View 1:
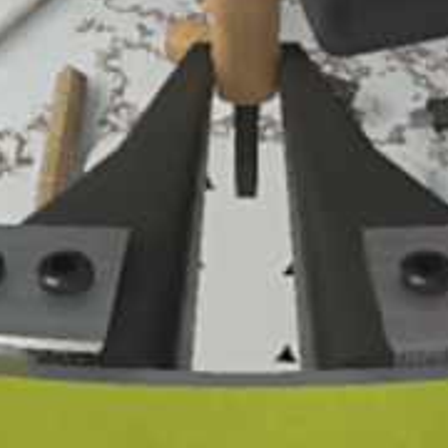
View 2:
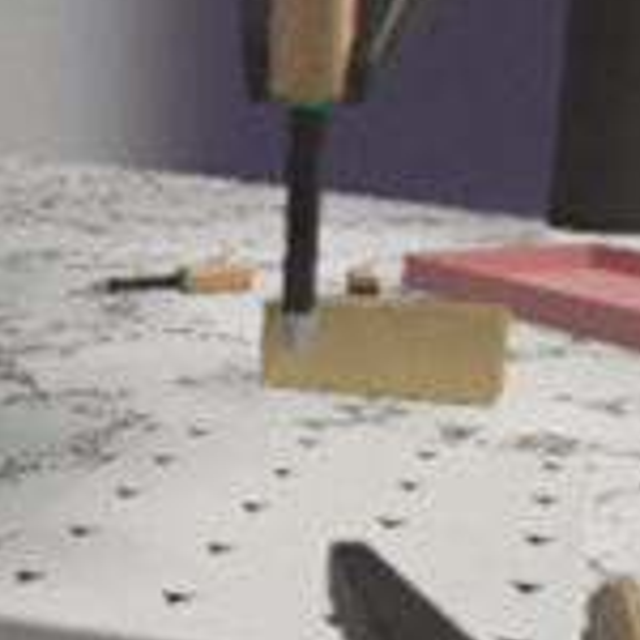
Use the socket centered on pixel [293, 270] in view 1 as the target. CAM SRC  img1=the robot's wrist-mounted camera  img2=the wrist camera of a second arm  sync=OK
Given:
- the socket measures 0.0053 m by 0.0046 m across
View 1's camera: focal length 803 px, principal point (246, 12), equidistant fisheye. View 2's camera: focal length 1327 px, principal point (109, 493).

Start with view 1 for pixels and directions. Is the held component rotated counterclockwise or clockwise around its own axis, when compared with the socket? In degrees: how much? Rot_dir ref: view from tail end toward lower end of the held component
Hard to tell from this view: probably between 16 degrees clockwise and 18 degrees counterclockwise. I'd look again from closer, or from another side.
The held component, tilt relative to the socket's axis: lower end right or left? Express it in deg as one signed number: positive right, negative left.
0
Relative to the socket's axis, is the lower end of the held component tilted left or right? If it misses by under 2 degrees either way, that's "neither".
neither
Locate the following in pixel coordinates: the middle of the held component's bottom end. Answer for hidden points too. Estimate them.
(246, 194)
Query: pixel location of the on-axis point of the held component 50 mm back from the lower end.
(246, 34)
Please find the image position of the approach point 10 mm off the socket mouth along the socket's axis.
(295, 252)
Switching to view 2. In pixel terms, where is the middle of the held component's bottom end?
(296, 349)
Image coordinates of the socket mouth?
(218, 548)
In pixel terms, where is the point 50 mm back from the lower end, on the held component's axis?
(312, 14)
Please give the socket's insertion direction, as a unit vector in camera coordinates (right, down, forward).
[0.00, 0.95, 0.31]
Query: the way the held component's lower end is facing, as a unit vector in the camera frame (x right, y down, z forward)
[0.00, 0.95, 0.32]
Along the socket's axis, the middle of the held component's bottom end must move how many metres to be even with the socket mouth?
0.0353 m
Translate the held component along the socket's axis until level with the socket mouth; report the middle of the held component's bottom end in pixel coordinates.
(288, 557)
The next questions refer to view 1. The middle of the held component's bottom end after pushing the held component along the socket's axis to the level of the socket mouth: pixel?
(245, 265)
